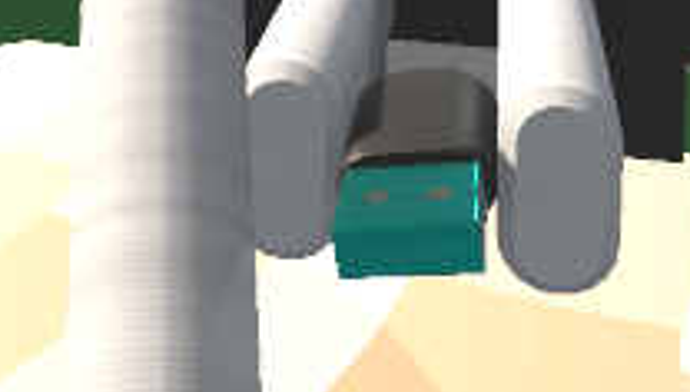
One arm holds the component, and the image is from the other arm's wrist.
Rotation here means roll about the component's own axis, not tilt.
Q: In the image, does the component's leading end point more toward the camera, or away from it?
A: toward
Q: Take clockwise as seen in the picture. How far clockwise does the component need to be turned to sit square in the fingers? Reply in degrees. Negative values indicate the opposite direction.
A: 10
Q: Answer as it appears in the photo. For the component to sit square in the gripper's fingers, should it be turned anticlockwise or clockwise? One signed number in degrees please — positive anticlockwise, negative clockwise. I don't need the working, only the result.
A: -10
